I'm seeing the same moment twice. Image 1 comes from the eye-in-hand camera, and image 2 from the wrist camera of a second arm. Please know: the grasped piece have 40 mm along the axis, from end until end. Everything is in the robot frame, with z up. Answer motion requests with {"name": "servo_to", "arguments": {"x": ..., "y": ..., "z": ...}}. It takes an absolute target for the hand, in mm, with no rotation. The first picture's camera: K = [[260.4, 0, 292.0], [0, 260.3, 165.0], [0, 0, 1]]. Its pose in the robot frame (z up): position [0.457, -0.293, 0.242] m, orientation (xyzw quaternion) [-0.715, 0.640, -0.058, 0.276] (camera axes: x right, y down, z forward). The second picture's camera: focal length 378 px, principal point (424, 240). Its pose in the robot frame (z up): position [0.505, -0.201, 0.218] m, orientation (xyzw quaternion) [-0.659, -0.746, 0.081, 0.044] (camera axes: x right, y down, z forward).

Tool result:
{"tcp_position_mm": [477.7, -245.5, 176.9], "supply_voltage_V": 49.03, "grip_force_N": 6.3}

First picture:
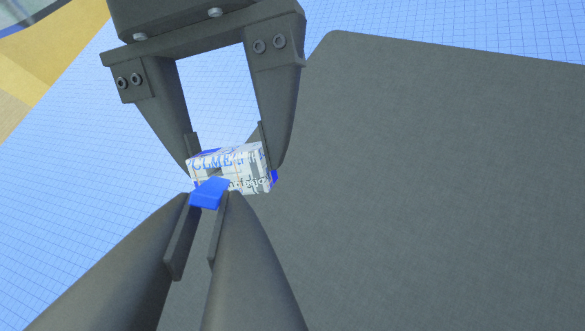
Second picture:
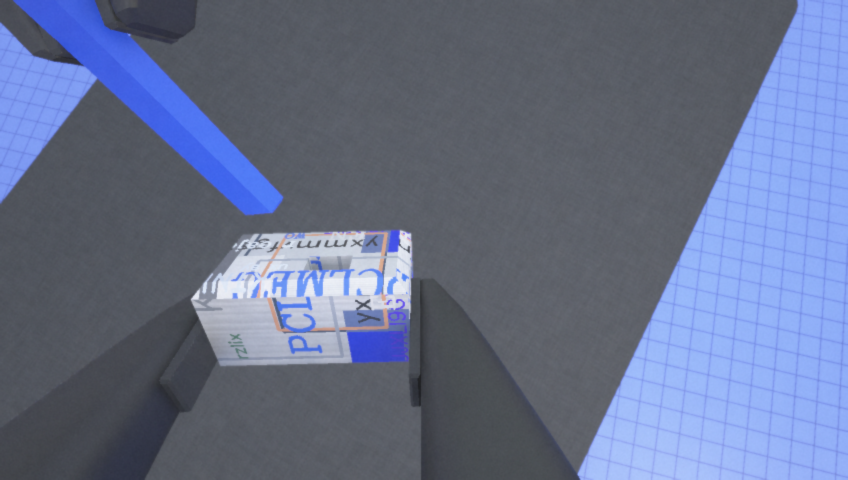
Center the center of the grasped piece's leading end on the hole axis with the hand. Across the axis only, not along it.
{"name": "servo_to", "arguments": {"x": 476.7, "y": -236.5, "z": 177.1}}
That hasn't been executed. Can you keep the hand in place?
{"name": "servo_to", "arguments": {"x": 477.7, "y": -245.5, "z": 176.9}}
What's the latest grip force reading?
6.3 N
